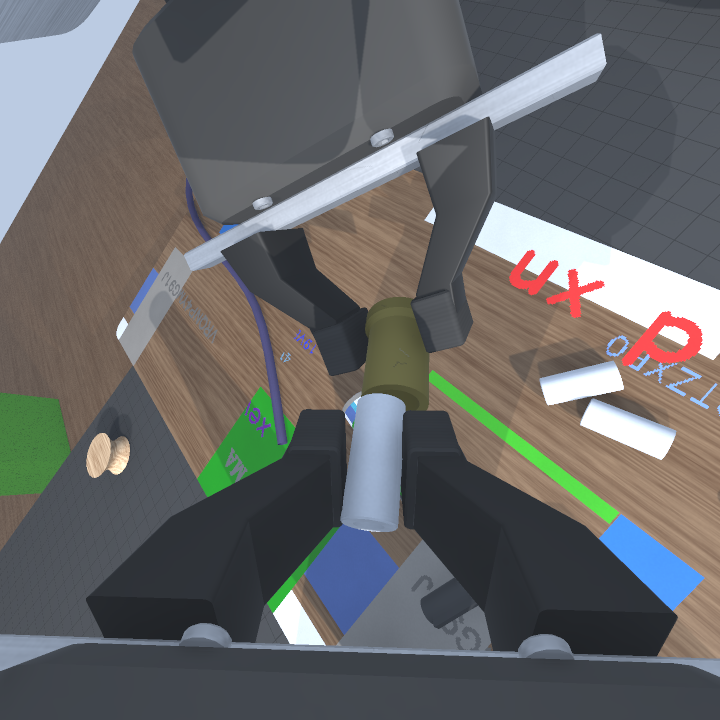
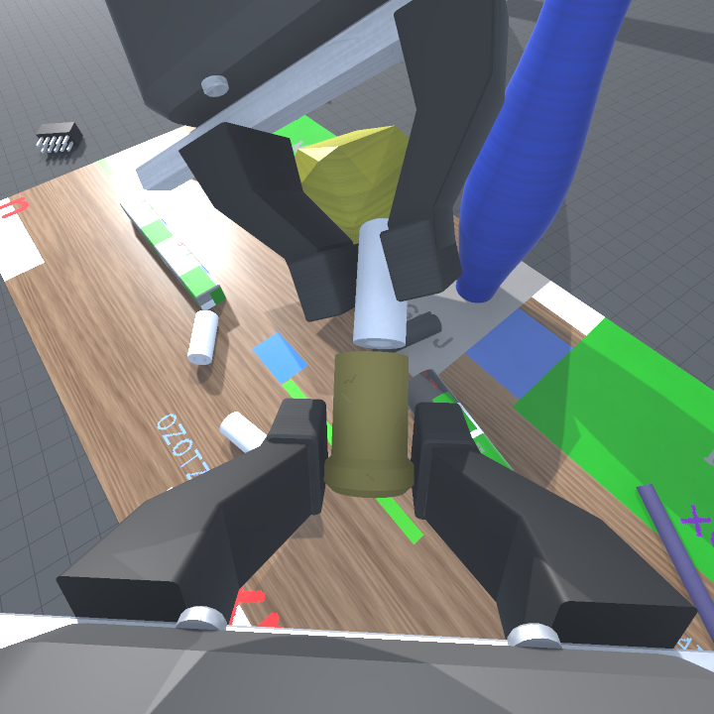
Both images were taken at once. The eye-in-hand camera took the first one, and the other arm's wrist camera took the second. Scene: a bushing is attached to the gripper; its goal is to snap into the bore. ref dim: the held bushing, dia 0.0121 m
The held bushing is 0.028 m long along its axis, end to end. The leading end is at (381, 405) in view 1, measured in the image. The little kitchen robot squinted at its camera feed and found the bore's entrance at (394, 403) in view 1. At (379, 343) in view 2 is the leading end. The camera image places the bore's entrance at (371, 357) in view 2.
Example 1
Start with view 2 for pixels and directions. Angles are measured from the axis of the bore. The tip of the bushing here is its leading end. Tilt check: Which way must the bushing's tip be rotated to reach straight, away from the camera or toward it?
The tip must be rotated 1.6° away from the camera.

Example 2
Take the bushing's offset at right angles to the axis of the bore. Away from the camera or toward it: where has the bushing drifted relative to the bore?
Toward it

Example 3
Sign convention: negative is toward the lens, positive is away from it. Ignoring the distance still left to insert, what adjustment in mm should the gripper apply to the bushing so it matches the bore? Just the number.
3.7

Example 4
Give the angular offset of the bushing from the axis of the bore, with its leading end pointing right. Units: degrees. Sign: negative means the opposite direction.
-1.5

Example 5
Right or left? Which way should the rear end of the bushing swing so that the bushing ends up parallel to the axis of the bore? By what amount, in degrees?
Left, 1.5°
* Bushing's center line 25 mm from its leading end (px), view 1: (370, 509)
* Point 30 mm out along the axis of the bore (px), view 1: (385, 525)
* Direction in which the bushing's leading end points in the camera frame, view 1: [0.12, -0.82, 0.56]
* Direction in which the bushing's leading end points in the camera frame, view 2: [-0.06, 0.98, -0.16]
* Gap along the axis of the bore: 2.5 mm
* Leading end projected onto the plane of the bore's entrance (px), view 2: (378, 354)
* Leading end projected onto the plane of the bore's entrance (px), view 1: (382, 397)
